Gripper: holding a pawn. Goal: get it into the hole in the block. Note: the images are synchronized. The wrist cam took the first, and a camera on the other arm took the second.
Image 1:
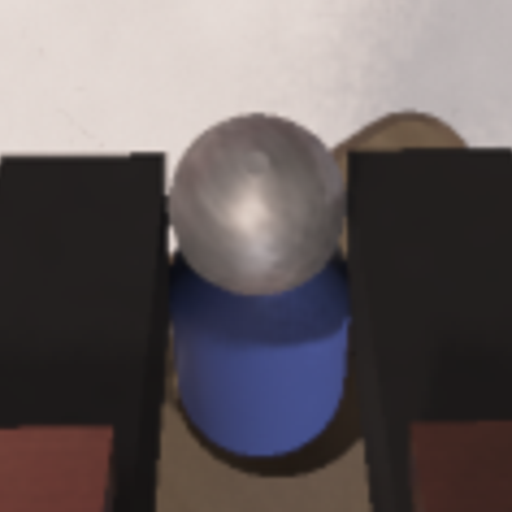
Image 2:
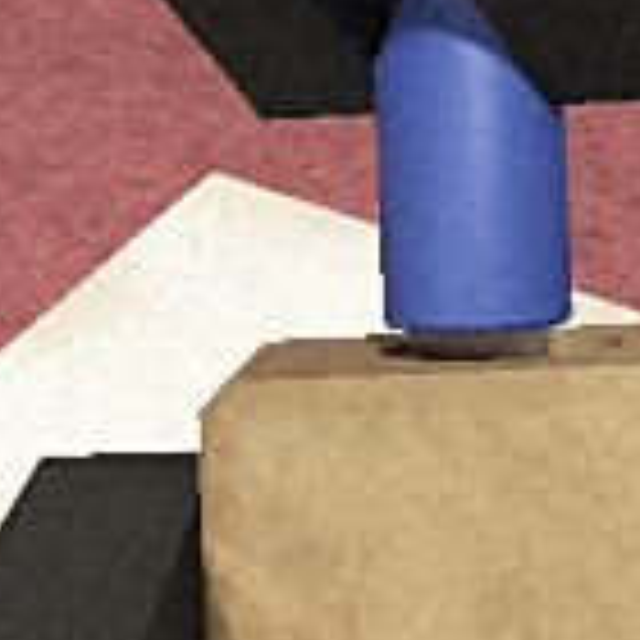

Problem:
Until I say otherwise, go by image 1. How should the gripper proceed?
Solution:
It's lined up and straight, so push it straight in.

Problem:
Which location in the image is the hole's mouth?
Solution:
(276, 371)

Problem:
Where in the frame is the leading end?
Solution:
(260, 374)

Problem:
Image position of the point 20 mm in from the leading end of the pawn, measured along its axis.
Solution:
(258, 283)

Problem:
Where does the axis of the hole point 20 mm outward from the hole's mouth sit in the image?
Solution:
(276, 281)

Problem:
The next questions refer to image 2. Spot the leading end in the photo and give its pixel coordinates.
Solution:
(478, 324)

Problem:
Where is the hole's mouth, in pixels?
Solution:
(501, 346)

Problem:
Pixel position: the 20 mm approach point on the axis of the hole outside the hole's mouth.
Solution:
(491, 86)

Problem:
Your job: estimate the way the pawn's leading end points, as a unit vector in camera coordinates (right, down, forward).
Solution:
[0.04, 1.00, -0.05]

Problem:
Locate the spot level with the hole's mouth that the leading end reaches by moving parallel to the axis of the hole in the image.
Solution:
(478, 346)

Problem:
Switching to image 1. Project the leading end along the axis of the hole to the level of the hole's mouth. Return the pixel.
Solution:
(260, 381)

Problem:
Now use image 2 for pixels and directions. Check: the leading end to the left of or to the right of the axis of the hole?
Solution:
Left
